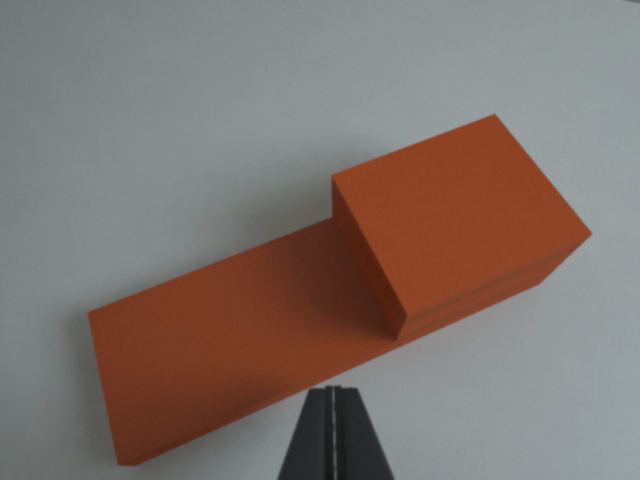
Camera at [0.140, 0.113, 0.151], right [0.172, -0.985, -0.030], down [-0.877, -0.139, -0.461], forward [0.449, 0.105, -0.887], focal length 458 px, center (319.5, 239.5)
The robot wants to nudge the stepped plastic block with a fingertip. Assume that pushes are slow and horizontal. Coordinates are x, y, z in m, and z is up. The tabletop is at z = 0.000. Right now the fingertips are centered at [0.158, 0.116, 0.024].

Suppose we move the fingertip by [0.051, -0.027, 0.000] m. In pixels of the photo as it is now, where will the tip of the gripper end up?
[444, 244]

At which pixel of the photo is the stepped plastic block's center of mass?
[377, 265]

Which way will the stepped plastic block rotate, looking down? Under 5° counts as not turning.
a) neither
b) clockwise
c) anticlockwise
c

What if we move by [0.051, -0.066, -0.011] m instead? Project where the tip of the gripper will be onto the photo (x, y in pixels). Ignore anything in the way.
[563, 276]

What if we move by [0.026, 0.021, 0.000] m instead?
[277, 296]

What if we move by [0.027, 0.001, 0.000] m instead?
[346, 303]

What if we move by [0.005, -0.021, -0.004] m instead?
[413, 397]
